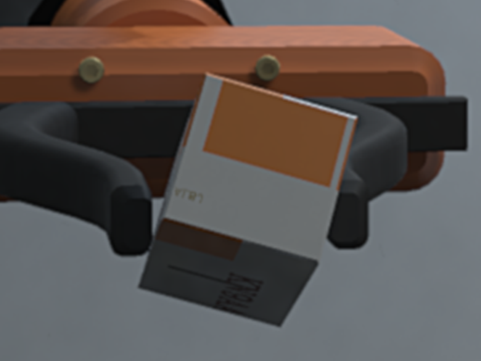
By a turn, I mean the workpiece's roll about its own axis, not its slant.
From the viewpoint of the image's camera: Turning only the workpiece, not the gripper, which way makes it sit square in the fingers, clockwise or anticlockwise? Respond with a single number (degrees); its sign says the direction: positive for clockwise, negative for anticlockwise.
-17.9
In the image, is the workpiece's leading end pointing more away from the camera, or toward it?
Toward
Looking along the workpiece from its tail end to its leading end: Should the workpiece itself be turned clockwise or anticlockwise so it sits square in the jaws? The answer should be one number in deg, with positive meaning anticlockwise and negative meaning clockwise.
-17.9
